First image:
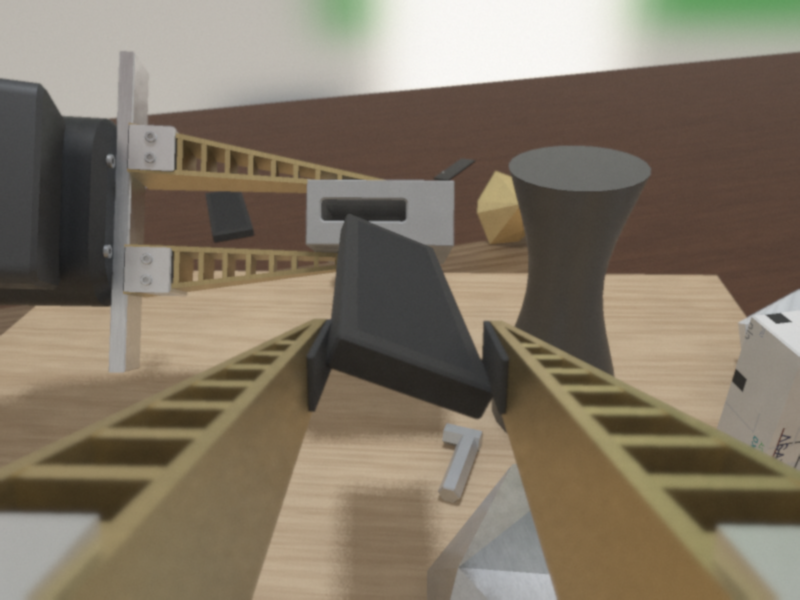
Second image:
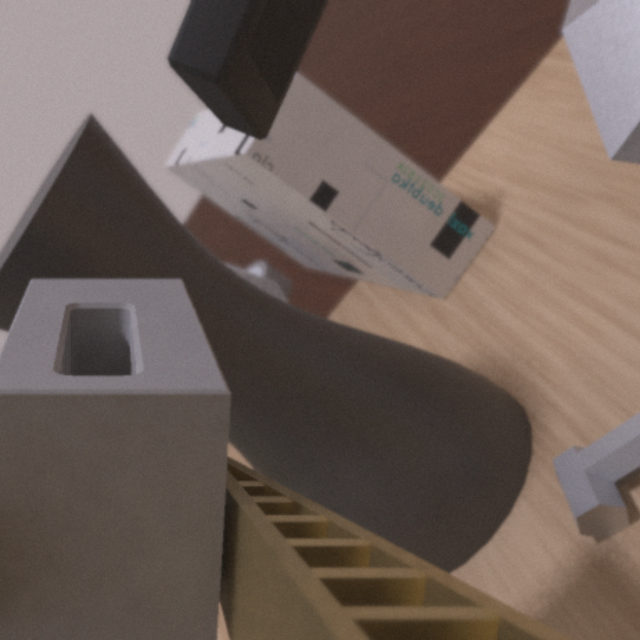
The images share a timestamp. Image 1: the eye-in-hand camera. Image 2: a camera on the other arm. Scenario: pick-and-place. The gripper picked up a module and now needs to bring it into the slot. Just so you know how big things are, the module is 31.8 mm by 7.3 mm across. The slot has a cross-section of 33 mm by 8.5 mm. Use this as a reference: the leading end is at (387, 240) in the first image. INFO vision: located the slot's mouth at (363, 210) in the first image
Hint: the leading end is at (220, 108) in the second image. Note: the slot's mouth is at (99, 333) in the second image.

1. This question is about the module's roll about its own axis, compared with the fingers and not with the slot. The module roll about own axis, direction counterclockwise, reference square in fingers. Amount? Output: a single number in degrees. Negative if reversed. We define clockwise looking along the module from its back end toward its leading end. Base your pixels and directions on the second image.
-23

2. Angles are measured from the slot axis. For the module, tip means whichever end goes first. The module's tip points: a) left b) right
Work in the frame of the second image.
a

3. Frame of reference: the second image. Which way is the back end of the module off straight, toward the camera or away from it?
Away from the camera, by 7°.

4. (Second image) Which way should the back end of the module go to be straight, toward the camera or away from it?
Toward the camera, by 7°.

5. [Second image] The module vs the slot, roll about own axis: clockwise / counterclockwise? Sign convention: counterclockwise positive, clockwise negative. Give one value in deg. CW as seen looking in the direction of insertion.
-22

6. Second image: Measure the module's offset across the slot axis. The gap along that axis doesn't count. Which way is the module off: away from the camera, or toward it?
away

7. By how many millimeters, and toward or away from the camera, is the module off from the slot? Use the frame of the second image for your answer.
11.3 mm away from the camera.

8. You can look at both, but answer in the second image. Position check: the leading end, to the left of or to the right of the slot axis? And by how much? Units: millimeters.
14.6 mm right

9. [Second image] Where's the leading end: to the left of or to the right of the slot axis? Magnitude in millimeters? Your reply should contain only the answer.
14.6 mm right
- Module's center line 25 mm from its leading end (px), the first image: (391, 261)
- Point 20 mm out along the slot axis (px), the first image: (359, 199)
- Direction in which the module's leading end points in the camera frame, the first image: [-0.07, -0.35, 0.93]
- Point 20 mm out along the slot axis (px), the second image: (98, 167)
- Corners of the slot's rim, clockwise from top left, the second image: (70, 303), (129, 303), (137, 373), (58, 373)
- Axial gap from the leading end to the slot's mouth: 26.5 mm
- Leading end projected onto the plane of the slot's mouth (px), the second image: (211, 313)
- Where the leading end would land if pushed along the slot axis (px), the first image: (390, 250)
